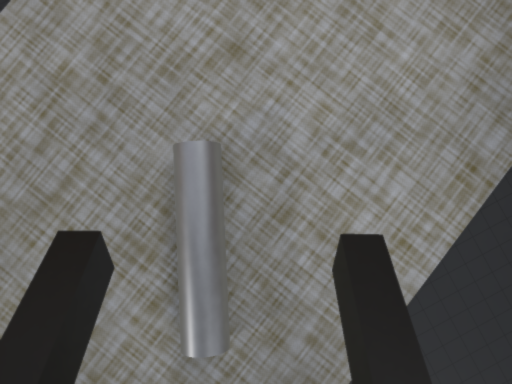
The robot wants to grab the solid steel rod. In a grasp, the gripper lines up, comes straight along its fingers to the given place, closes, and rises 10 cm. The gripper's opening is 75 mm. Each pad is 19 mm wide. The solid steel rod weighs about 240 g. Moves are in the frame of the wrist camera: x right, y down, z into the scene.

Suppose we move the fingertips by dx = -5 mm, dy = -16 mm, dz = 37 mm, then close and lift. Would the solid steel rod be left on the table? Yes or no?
No

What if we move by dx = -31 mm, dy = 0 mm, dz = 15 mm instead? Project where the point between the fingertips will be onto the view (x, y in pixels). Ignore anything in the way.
[142, 240]

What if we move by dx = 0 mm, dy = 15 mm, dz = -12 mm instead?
[219, 302]

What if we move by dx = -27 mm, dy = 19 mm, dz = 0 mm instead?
[142, 305]

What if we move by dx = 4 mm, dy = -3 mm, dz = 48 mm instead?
[241, 226]

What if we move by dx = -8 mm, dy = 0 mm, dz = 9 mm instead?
[203, 243]

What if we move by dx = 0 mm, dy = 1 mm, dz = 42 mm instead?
[231, 236]

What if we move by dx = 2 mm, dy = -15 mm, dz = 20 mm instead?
[231, 200]
